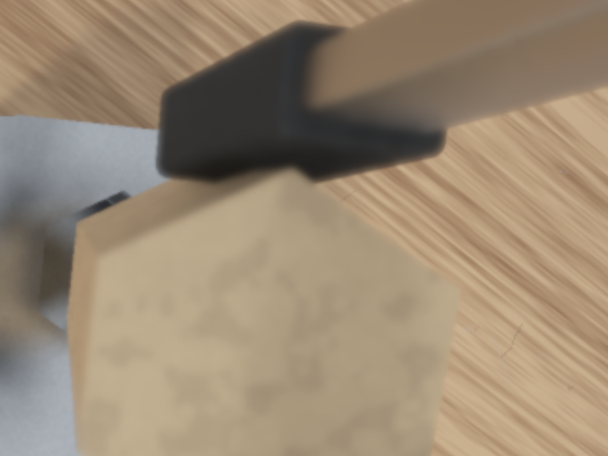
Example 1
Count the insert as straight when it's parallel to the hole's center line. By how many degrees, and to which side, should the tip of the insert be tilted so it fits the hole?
10° to the left

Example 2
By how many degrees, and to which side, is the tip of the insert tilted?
10° to the right

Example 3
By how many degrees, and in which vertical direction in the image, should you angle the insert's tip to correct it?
4° down

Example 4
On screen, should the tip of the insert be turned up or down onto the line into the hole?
down
